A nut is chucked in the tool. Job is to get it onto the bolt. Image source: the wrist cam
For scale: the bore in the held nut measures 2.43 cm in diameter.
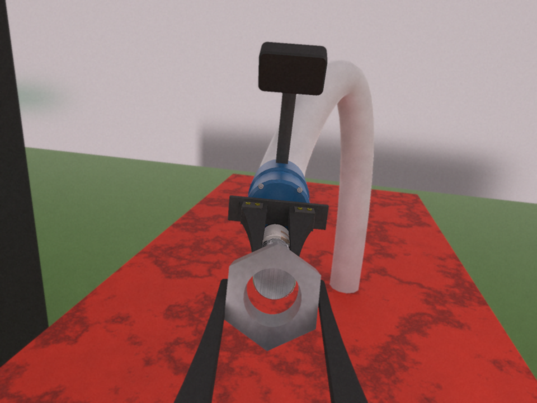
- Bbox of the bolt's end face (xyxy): [253, 258, 294, 299]
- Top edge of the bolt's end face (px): (274, 258)
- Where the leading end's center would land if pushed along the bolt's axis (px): (273, 275)

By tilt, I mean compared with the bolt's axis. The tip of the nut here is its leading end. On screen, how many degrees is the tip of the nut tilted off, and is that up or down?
6°, down

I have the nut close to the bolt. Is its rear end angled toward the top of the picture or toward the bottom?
Top

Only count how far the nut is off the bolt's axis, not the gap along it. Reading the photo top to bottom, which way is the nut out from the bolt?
Toward the top

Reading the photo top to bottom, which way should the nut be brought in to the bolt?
Toward the bottom
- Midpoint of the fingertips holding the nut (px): (272, 282)

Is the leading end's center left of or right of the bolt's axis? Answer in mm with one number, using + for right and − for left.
-0.7
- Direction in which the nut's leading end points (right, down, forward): [0.01, 0.04, 1.00]
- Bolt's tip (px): (274, 279)
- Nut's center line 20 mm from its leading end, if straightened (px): (272, 302)
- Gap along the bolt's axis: 23.2 mm
